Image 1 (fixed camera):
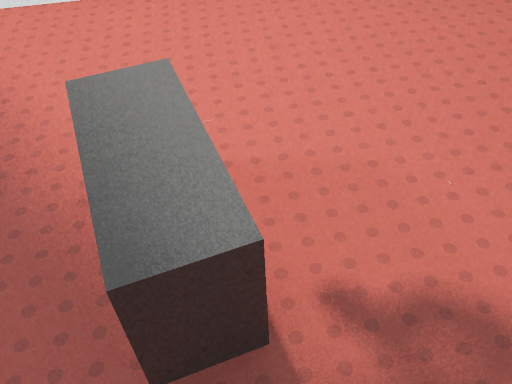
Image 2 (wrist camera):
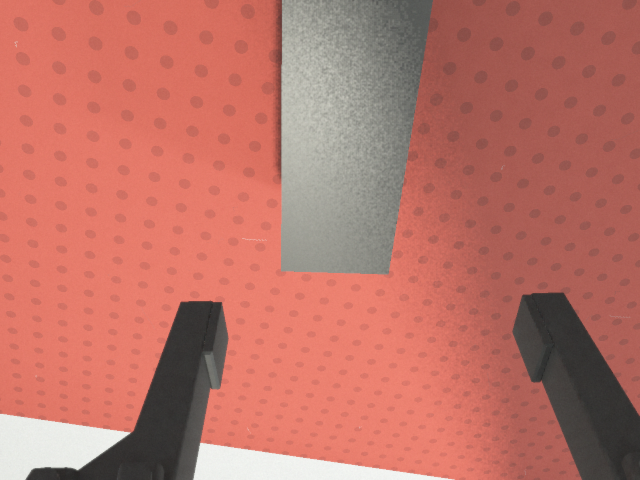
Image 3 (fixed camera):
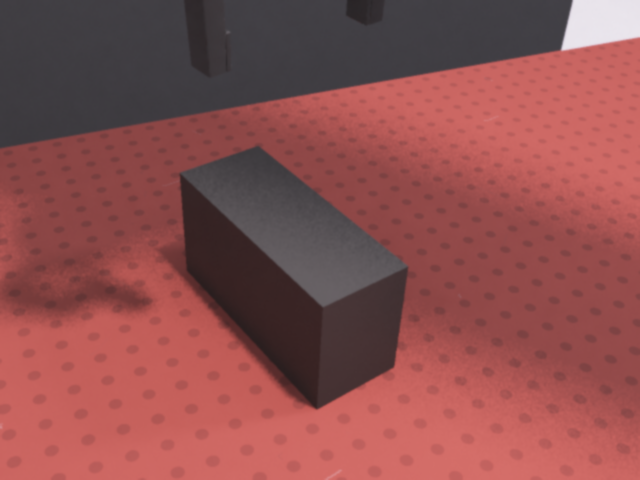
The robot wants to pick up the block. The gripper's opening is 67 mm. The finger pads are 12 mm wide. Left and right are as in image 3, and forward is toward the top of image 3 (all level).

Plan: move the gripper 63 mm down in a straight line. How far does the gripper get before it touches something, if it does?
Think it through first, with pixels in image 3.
Path of the gripper's tip: [292, 41] to [289, 177]
Height above the table: 144 mm to 80 mm
Nothing is in the way.
Answer: All the way
